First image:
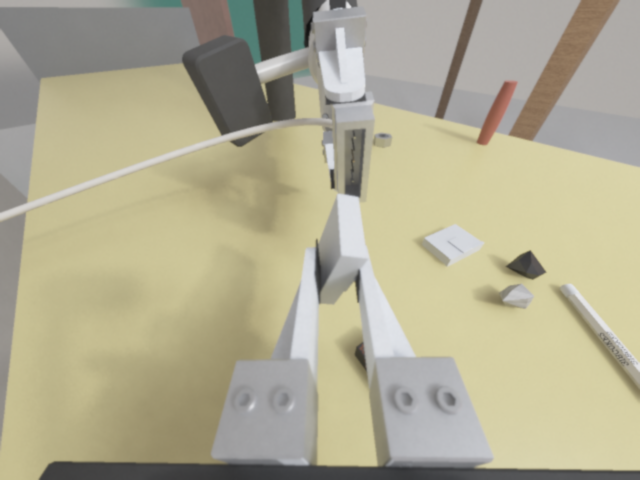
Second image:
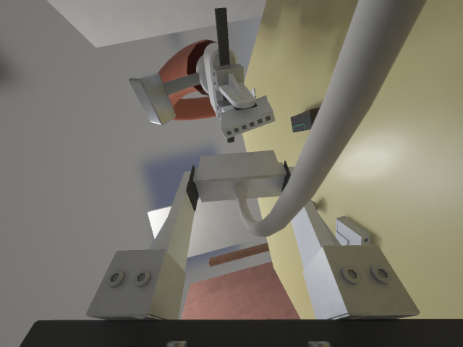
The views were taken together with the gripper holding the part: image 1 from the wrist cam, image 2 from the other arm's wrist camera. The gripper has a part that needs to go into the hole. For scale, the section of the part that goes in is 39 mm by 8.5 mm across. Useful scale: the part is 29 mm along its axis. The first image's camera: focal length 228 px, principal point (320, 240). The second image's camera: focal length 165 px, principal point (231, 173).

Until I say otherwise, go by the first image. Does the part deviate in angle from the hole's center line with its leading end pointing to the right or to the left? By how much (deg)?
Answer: 0°

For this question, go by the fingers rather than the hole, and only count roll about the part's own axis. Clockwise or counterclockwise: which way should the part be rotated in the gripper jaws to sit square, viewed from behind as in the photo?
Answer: Counterclockwise

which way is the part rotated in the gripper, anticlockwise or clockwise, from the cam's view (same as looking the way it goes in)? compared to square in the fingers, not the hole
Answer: clockwise

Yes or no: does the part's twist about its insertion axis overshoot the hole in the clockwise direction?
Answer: Yes

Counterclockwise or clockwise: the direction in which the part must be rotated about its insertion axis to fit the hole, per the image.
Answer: counterclockwise

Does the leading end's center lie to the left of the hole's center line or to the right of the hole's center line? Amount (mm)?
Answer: 11.6 mm left

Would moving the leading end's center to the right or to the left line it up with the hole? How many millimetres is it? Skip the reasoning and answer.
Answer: 11.6 mm right

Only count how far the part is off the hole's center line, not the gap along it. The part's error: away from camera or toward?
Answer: Away from the camera.

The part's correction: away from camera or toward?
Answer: Toward the camera.
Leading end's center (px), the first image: (334, 226)
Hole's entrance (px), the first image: (353, 168)
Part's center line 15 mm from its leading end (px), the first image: (335, 254)
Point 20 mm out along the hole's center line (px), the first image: (357, 197)
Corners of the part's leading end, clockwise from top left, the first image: (337, 193), (358, 196), (331, 250), (316, 248)
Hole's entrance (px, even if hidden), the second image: (237, 162)
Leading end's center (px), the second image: (248, 125)
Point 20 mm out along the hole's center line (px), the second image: (235, 145)
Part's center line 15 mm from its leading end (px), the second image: (245, 116)
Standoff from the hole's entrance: 27.3 mm
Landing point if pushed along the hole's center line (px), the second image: (253, 147)
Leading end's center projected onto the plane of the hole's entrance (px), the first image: (332, 186)
